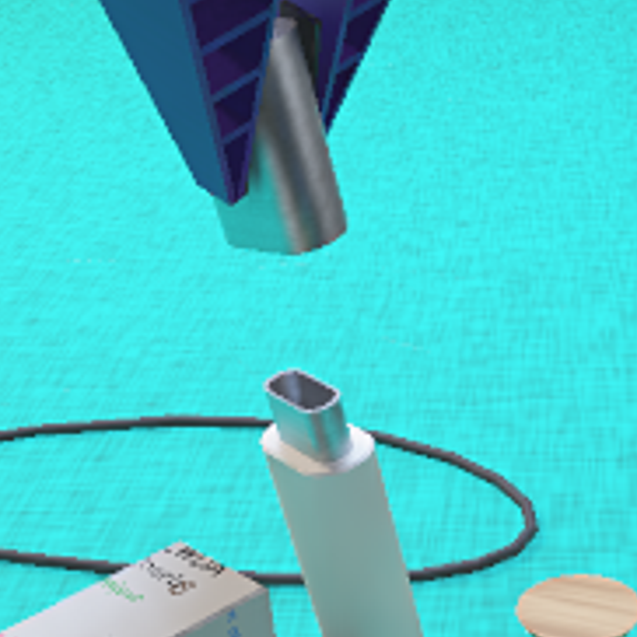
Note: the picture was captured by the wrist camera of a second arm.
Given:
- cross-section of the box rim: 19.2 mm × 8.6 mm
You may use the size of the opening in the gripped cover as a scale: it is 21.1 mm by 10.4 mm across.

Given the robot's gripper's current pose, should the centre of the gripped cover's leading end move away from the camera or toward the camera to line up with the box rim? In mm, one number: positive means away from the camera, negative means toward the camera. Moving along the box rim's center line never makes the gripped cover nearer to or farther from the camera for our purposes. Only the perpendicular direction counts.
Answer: -2

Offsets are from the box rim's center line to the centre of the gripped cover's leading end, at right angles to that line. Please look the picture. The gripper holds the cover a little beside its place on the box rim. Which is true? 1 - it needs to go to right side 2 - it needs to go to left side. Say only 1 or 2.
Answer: 2

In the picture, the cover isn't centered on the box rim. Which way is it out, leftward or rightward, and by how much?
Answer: Rightward, 5 mm

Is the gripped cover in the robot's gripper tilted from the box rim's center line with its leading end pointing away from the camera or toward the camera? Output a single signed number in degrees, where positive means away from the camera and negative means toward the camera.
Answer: -2

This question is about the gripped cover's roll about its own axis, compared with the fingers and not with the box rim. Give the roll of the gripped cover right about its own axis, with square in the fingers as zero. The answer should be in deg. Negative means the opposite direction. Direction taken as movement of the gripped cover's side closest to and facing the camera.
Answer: 0

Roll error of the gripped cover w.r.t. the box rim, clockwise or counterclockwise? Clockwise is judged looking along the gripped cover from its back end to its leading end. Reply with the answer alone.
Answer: Counterclockwise

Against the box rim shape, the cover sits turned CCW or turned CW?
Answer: CCW
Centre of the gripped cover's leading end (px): (286, 233)
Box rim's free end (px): (301, 390)
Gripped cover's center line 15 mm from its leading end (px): (262, 151)
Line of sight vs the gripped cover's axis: 68°
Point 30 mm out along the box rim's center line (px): (259, 244)
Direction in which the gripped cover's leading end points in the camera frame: [0.24, 0.76, 0.61]
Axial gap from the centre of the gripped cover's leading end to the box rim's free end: 30 mm
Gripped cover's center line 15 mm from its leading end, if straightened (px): (264, 152)
